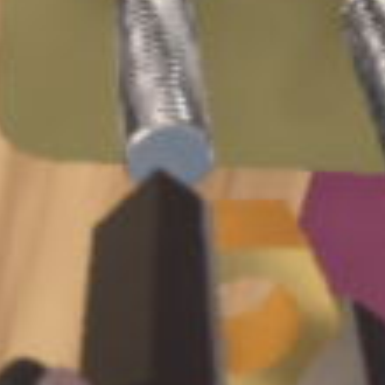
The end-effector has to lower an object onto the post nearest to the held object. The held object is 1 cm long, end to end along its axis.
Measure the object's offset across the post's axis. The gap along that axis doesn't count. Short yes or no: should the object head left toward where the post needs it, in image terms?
Yes
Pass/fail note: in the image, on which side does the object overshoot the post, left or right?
Right
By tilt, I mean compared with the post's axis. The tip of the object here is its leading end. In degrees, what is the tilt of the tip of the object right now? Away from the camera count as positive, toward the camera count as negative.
+4.1°
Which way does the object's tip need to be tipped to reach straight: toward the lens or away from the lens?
Toward the lens, by 4.1°.
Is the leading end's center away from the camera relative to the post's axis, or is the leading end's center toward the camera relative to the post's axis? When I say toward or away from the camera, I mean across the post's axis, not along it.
toward
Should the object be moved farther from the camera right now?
Yes
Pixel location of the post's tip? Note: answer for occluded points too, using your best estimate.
(168, 161)
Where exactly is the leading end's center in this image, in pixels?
(228, 271)
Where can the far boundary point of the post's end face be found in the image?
(173, 197)
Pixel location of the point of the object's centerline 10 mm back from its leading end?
(245, 325)
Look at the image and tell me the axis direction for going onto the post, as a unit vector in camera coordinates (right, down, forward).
[-0.14, -0.39, 0.91]
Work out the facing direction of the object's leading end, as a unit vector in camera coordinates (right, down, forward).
[-0.23, -0.31, 0.92]
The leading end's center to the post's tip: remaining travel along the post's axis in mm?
25 mm
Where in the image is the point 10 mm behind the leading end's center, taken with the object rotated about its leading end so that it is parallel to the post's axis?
(237, 332)
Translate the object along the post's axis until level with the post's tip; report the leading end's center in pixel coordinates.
(208, 145)
